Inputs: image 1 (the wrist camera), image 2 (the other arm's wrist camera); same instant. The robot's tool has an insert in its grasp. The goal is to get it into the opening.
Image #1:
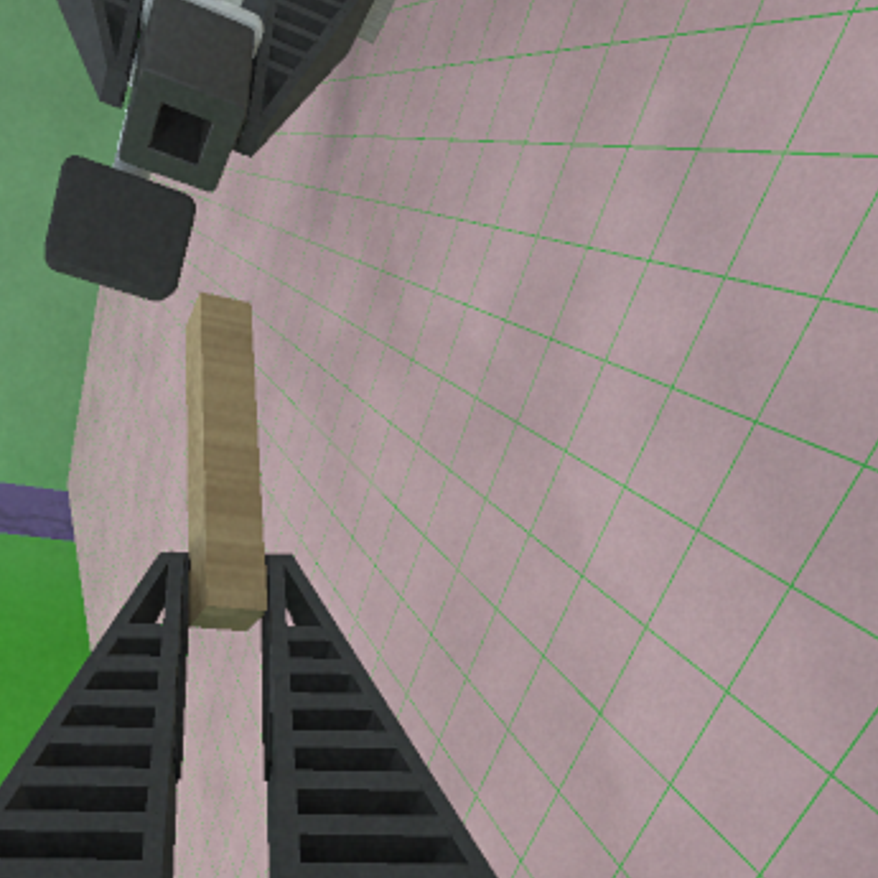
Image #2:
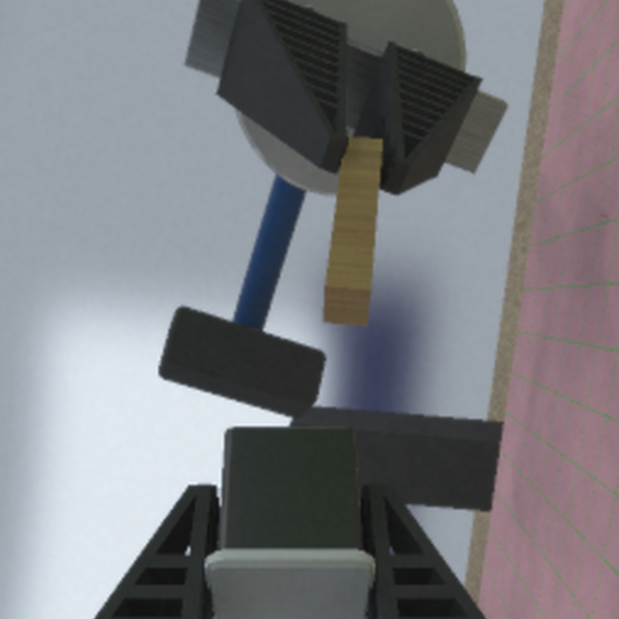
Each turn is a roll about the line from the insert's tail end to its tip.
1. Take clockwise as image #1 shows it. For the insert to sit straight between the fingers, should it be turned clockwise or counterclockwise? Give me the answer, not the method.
Counterclockwise
